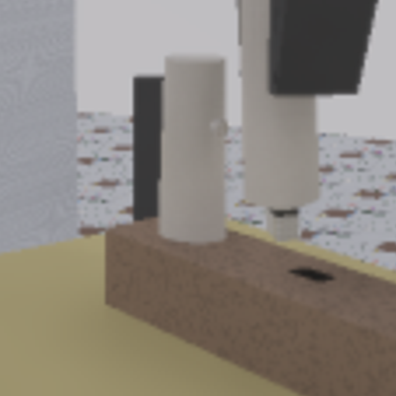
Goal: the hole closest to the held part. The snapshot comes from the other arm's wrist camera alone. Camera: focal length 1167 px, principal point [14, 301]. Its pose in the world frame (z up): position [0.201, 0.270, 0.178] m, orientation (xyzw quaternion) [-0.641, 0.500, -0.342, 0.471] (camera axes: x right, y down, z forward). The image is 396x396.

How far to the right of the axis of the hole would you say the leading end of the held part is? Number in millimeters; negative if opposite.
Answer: -4.9
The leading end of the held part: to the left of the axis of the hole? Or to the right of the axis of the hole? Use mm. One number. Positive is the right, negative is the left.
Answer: -4.9
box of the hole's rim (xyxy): [286, 266, 339, 282]
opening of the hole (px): [312, 274]
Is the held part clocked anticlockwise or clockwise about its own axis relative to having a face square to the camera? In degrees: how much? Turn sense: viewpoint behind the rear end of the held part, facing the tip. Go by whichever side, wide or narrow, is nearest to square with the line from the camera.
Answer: Unclear from this view: somewhere between 1.0° anticlockwise and 37.0° anticlockwise. A closer look or another angle would help.
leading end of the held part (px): [283, 234]
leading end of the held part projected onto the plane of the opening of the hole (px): [280, 282]
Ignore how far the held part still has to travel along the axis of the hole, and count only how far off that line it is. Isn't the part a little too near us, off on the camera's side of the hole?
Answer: Yes
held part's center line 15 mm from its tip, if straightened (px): [287, 141]
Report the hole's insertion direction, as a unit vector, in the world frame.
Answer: [0.00, 0.00, -1.00]
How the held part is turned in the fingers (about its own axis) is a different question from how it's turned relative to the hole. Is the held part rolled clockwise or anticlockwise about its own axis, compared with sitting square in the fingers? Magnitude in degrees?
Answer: Hard to tell from this view: probably between 7.0° clockwise and 28.0° anticlockwise. I'd look again from closer, or from another side.
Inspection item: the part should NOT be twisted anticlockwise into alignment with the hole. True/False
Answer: False
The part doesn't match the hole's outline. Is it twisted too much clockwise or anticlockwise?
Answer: clockwise
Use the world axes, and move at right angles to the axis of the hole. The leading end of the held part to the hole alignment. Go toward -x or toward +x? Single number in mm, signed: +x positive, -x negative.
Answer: 4.9
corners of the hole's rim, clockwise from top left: [286, 271], [305, 266], [339, 277], [319, 282]
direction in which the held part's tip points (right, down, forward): [0.12, 0.92, 0.37]
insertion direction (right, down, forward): [0.03, 0.95, 0.32]
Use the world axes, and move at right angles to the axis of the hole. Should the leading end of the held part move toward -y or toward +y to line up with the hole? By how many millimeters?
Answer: 4.8 mm -y
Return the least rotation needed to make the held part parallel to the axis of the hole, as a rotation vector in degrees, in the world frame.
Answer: [4, 4, 0]
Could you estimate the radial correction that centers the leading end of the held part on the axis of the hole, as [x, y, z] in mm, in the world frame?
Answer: [4.9, -4.8, 0.0]
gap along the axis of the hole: 8.1 mm
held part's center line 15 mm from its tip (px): [279, 143]
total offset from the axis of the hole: 6.9 mm
